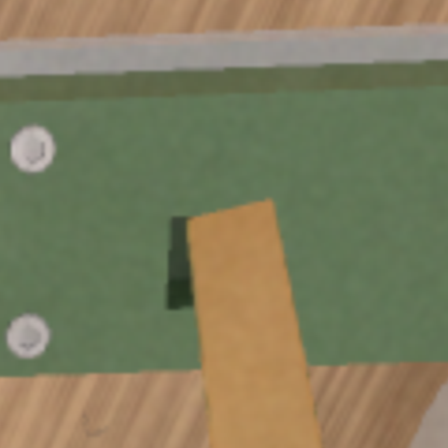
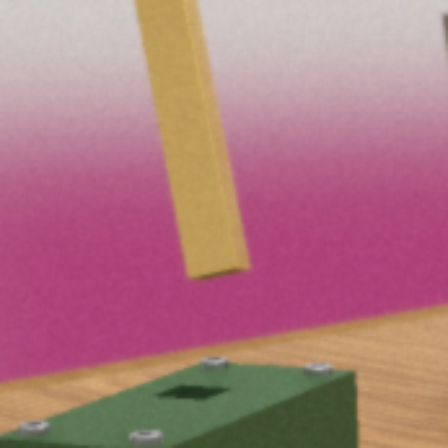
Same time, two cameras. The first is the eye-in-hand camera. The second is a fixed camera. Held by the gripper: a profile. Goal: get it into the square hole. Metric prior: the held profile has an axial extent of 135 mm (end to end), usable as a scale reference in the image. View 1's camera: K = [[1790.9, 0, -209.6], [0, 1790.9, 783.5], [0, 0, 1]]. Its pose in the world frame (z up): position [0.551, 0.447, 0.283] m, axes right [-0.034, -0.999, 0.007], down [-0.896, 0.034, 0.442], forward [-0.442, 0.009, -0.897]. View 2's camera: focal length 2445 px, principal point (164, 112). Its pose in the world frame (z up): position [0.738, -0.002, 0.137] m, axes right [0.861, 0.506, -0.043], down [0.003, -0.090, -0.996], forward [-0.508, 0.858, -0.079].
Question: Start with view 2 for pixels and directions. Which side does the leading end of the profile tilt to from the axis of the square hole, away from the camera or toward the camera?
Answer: Toward
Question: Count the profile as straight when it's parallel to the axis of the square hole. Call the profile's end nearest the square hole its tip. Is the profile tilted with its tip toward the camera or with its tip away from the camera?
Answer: It's tilted 14° with its tip toward the camera.
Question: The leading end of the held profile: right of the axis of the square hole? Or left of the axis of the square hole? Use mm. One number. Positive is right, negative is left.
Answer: 6
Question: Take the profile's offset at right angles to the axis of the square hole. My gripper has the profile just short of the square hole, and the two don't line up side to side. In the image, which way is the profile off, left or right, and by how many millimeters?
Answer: Right, 6 mm
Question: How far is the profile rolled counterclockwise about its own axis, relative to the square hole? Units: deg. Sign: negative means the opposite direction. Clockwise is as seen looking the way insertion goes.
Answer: 15
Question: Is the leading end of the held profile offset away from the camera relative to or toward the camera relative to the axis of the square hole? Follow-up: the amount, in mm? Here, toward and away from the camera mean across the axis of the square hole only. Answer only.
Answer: 0 mm
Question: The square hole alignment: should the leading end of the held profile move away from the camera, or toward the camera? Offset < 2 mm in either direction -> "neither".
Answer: neither
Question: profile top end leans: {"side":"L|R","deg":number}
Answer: {"side":"L","deg":9}
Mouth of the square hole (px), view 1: (213, 262)
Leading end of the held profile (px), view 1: (235, 249)
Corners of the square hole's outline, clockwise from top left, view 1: (170, 217), (261, 214), (254, 306), (165, 309)
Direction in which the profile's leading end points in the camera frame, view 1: [0.12, -0.65, 0.75]
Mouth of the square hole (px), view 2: (192, 392)
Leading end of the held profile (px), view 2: (219, 274)
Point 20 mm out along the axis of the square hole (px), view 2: (187, 287)
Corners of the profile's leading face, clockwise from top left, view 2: (187, 278), (237, 267), (251, 269), (202, 280)
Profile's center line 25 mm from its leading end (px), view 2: (194, 145)
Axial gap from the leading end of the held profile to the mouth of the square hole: 22 mm
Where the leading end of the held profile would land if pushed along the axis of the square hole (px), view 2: (224, 391)
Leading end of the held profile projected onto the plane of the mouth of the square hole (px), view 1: (194, 218)
